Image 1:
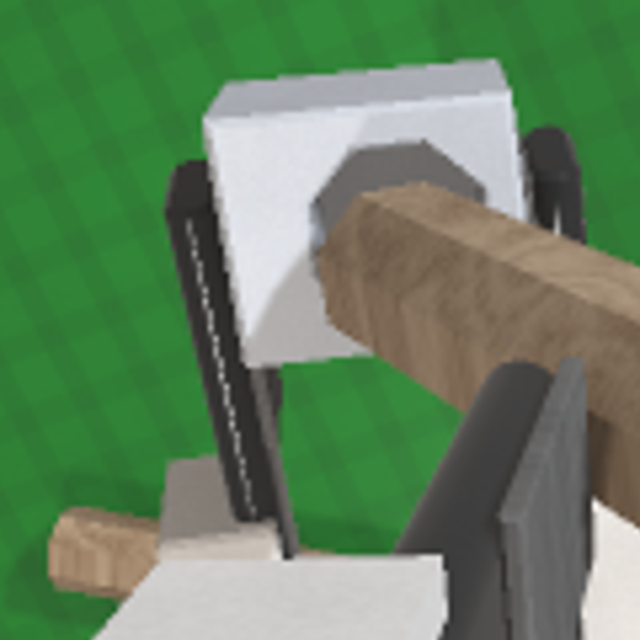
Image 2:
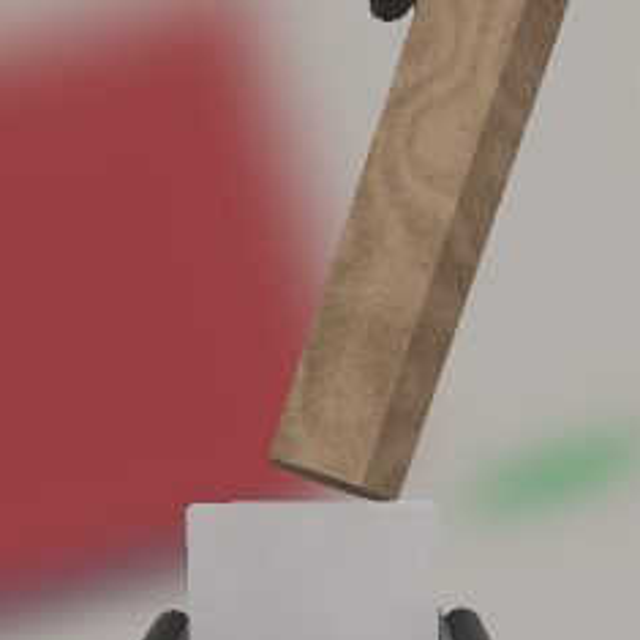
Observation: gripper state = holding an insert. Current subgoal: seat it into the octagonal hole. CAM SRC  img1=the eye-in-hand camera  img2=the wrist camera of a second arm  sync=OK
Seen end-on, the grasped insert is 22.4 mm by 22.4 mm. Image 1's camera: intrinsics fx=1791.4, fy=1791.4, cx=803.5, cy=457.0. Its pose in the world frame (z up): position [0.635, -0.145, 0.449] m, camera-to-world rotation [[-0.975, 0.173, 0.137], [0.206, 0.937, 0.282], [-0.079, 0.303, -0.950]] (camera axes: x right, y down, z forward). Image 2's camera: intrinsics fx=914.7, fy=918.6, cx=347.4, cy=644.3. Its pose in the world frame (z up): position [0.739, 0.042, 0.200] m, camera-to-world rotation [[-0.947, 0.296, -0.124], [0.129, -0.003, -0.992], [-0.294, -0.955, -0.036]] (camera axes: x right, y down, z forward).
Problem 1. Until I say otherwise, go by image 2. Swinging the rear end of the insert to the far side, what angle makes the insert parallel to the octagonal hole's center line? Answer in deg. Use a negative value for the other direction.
+1

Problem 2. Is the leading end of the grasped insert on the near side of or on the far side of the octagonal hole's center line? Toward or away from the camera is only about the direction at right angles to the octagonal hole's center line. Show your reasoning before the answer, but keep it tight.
Tip at (332, 482), octagonal hole at (333, 508)
Gap along the axis ≈ 3.9 mm
Pushed straight in, it lands at (332, 506)
Its miss has a component of 1.7 px to the near side
Scale that way ≈ 0.4 px/mm
Offset = 1.7 / 0.4 = 4.2 mm
Final answer: near side

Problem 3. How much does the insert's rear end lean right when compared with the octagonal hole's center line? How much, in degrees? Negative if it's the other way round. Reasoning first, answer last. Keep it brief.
Tip at (332, 482)
50 mm back along its center line: (430, 190)
If it were straight, that would be at (329, 174)
The difference has a component of 101.0 px right
At about 6.07 px/mm, that's 101.0 / 6.07 = 16.6 mm
Its rear end leans asin(16.6 / 50) = 19° that way, so its tip points left
Final answer: +19
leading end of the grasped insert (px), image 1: (404, 271)
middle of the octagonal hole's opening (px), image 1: (400, 233)
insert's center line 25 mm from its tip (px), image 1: (476, 309)
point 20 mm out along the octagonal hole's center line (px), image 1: (400, 266)
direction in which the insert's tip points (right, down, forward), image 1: [-0.52, -0.27, 0.81]
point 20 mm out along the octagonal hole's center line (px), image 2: (332, 390)
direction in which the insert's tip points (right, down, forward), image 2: [-0.32, 0.94, 0.09]
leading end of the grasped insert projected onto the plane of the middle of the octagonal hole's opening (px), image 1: (404, 265)

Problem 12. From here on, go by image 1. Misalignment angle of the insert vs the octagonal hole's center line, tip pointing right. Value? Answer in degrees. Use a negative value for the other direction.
-19

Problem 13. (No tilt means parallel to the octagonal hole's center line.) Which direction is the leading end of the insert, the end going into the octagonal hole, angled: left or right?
left

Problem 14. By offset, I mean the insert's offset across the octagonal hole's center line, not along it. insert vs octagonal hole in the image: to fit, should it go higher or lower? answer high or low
high

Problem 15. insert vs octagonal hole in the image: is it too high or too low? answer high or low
low
